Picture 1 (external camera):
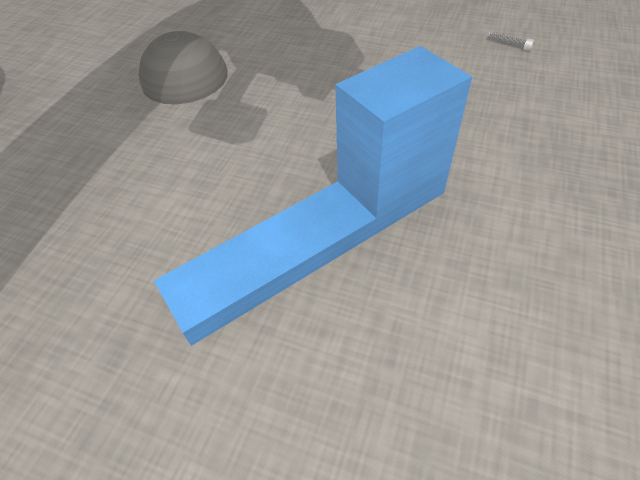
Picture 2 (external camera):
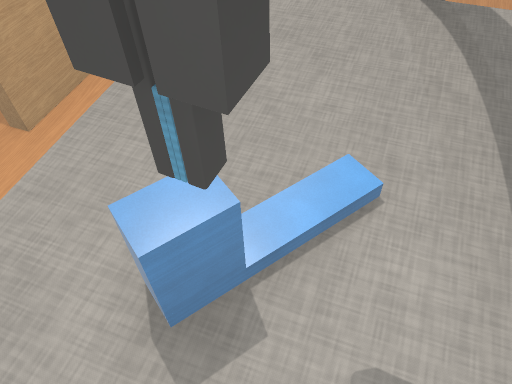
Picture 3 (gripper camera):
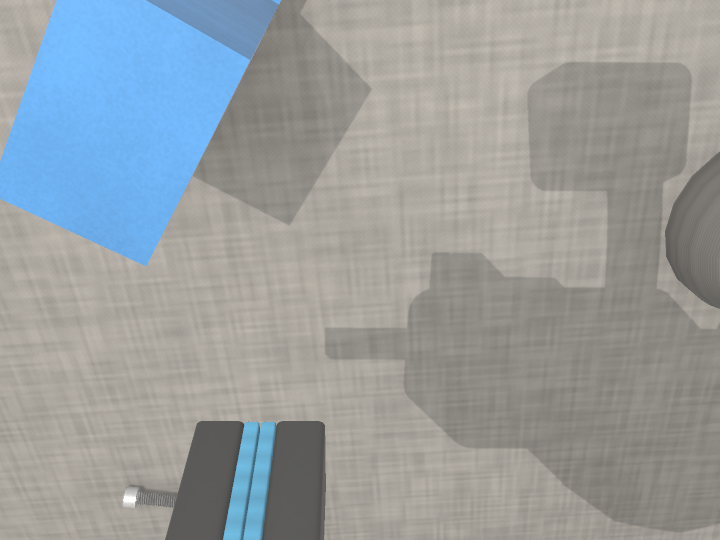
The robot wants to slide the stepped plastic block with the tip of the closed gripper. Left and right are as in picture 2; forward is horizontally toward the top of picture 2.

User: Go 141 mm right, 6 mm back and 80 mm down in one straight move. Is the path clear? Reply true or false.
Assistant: true
